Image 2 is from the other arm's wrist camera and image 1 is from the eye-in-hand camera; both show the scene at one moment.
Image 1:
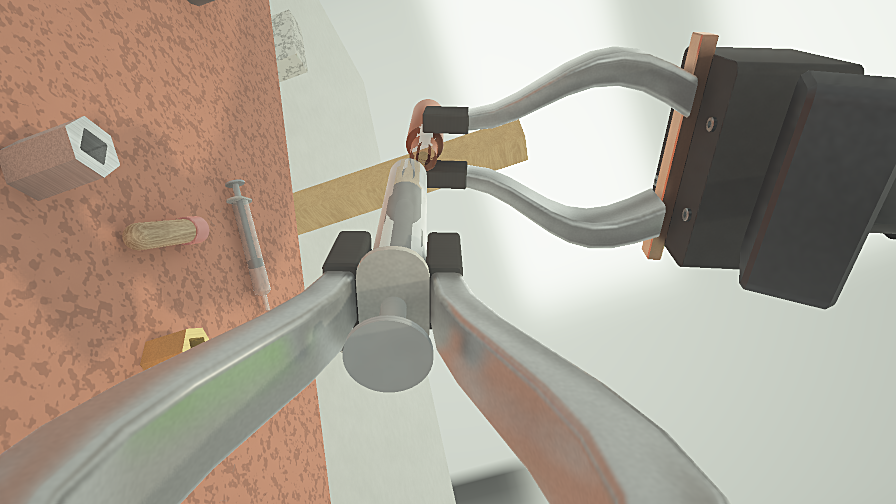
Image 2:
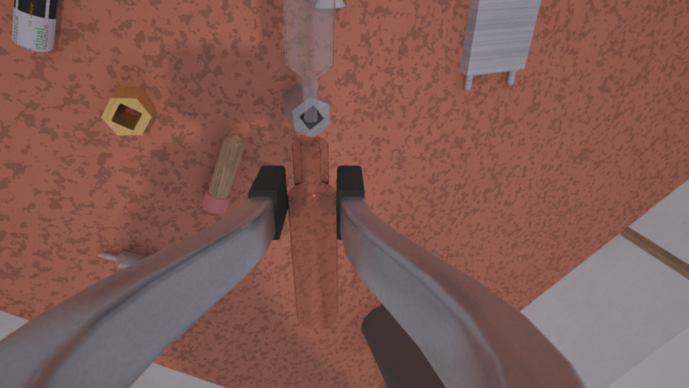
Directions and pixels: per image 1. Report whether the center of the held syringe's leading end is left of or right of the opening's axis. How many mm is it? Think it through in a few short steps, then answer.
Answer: Tip at (409, 162), opening at (423, 158)
Gap along the axis ≈ 5.0 mm
Pushed straight in, it lands at (410, 158)
Its miss has a component of 12.6 px left
Scale that way ≈ 2.69 px/mm
Offset = 12.6 / 2.69 = 4.7 mm
So: Left, 4.7 mm
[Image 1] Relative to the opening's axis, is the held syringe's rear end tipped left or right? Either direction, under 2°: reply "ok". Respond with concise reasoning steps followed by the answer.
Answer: Tip at (409, 162)
50 mm back along its center line: (403, 217)
If it were straight, that would be at (398, 223)
The difference has a component of 4.3 px right
At about 3.67 px/mm, that's 4.3 / 3.67 = 1.2 mm
Its rear end leans asin(1.2 / 50) = 1° that way, so its tip points left
So: ok
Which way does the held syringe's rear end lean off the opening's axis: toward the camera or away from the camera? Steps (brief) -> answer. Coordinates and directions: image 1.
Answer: Tip at (409, 162)
50 mm back along its center line: (403, 217)
If it were straight, that would be at (398, 223)
The difference has a component of 6.0 px toward the camera
At about 3.28 px/mm, that's 6.0 / 3.28 = 1.8 mm
Its rear end leans asin(1.8 / 50) = 2° that way, so its tip points away from the camera
So: Toward
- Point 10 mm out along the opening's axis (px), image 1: (422, 167)
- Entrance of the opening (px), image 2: (310, 142)
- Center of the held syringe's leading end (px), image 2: (310, 120)
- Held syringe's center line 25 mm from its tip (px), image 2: (309, 25)
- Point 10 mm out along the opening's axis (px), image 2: (308, 108)
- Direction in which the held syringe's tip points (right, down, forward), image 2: [-0.03, 0.86, 0.51]
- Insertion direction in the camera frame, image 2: [0.00, 0.88, 0.48]
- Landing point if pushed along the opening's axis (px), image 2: (311, 136)
